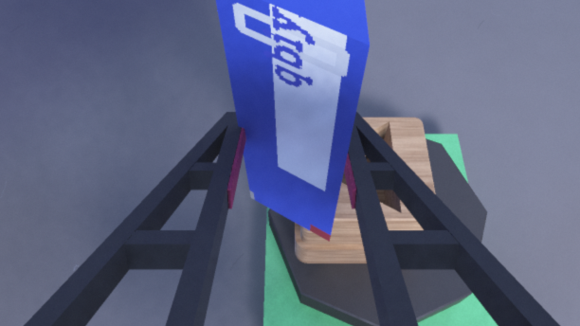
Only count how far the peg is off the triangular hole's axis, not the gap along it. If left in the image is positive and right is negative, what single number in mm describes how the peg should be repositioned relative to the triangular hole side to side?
-18.2 mm
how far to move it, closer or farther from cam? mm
farther, 17.8 mm
